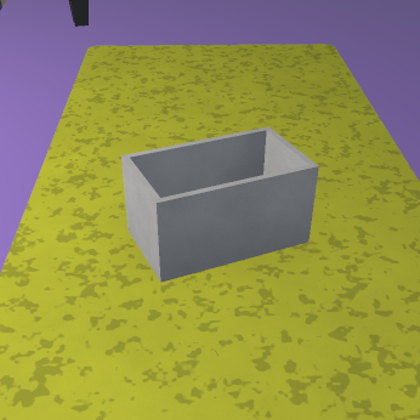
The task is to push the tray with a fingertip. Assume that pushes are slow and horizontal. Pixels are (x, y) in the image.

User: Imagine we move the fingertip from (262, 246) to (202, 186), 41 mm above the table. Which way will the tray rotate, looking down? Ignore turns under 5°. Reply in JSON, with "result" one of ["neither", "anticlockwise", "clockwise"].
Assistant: {"result": "clockwise"}
